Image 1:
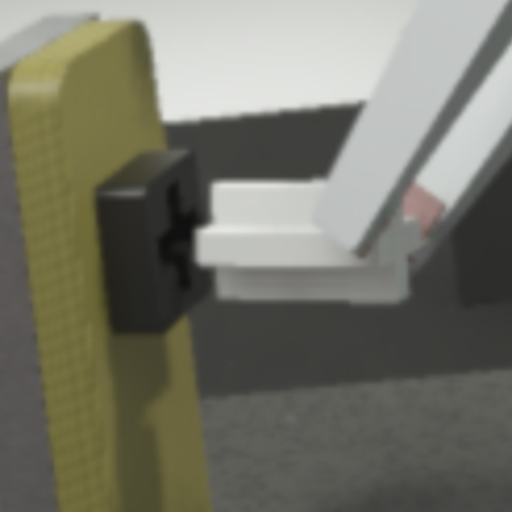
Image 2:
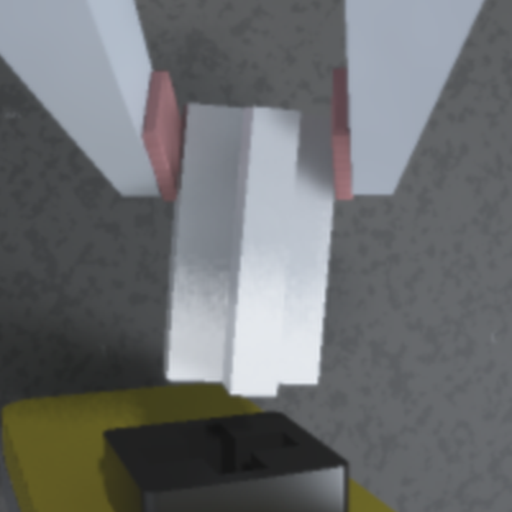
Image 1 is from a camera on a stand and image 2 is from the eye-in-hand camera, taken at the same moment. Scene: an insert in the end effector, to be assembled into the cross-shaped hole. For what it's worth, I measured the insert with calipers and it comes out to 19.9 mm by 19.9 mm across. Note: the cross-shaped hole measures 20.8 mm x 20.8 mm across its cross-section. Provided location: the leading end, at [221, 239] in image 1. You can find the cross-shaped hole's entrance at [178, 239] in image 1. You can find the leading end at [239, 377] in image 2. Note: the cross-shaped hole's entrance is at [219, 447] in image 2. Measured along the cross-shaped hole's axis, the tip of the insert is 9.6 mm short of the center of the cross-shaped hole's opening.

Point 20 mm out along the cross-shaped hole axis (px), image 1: [280, 236]
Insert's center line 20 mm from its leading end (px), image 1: [321, 240]
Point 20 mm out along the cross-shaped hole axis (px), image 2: [214, 301]
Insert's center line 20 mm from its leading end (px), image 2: [251, 226]
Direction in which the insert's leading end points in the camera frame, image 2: [-0.09, 0.99, 0.11]
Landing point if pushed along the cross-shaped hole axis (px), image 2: [241, 446]
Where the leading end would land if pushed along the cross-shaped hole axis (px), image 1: [172, 241]
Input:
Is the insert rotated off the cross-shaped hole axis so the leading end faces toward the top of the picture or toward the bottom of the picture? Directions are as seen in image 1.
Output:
Up
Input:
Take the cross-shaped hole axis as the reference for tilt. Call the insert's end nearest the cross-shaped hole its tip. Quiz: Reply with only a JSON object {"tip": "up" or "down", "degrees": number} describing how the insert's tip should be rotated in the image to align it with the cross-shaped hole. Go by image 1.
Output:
{"tip": "down", "degrees": 2}
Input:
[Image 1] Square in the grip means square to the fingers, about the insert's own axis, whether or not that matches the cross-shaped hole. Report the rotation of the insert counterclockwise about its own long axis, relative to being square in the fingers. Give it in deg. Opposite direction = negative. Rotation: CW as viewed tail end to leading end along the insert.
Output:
17
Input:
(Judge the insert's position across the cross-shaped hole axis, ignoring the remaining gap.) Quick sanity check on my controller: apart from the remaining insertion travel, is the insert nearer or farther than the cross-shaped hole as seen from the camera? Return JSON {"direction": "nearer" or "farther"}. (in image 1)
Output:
{"direction": "nearer"}
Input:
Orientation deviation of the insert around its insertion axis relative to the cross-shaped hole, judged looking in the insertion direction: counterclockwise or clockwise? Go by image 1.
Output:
clockwise
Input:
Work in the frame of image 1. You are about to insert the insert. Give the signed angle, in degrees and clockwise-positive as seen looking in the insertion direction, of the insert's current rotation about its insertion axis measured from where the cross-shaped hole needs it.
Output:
+8°
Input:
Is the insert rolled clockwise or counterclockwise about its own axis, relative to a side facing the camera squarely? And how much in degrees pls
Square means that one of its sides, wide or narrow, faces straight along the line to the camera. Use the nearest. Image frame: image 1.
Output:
9 degrees counterclockwise
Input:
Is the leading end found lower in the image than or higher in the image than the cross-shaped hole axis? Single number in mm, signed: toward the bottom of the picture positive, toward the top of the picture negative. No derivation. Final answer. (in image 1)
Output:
0.2
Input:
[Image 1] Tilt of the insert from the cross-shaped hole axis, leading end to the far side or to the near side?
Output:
Far side
